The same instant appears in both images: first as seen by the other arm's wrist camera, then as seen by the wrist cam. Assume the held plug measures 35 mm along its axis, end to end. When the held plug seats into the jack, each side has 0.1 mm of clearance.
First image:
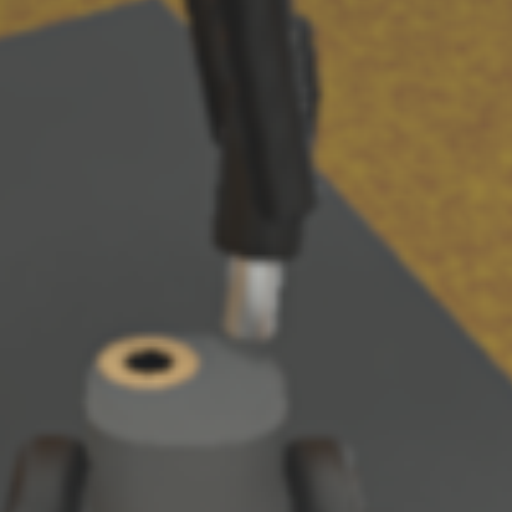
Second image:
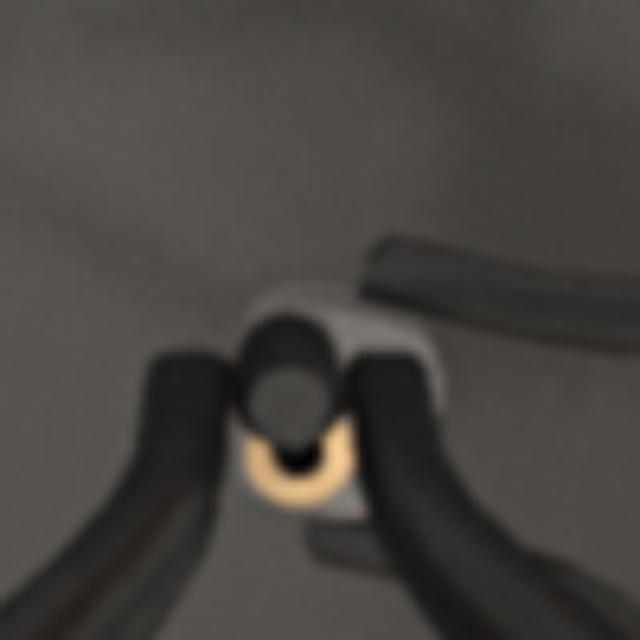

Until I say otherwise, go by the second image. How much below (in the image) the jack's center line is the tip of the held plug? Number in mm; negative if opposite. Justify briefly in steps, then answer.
Leading end at [287, 347], jack at [298, 453]
Gap along the axis ≈ 1.7 mm
Pushed straight in, it lands at [287, 343]
Its miss has a component of 109.9 px toward the top of the picture
Scale that way ≈ 9.71 px/mm
Offset = 109.9 / 9.71 = 11.3 mm
Final answer: -11.3

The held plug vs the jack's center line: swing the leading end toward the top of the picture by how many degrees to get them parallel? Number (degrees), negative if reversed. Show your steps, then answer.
Leading end at [287, 347]
30 mm back along its center line: [290, 397]
If it were straight, that would be at [289, 425]
The difference has a component of 27.6 px toward the top of the picture
At about 11.65 px/mm, that's 27.6 / 11.65 = 2.4 mm
Its rear end leans asin(2.4 / 30) = 5° that way, so its leading end points toward the bottom of the picture
Final answer: 5

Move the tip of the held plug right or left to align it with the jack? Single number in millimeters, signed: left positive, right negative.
-0.5

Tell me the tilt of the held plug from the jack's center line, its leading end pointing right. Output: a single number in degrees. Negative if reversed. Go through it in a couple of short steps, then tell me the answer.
Leading end at [287, 347]
30 mm back along its center line: [290, 397]
If it were straight, that would be at [289, 425]
The difference has a component of 1.6 px right
At about 12.19 px/mm, that's 1.6 / 12.19 = 0.1 mm
Its rear end leans asin(0.1 / 30) = 0° that way
Final answer: 0
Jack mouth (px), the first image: [148, 362]
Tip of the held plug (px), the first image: [247, 334]
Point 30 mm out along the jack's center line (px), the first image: [142, 93]
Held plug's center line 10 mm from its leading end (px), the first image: [256, 252]
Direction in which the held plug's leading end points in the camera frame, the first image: [-0.15, 0.80, 0.58]
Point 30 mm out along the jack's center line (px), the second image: [302, 547]
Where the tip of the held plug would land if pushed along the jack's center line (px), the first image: [247, 347]

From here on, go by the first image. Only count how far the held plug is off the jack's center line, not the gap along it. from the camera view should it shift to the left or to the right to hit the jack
to the left

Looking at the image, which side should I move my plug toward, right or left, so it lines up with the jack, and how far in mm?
Left, 10.8 mm
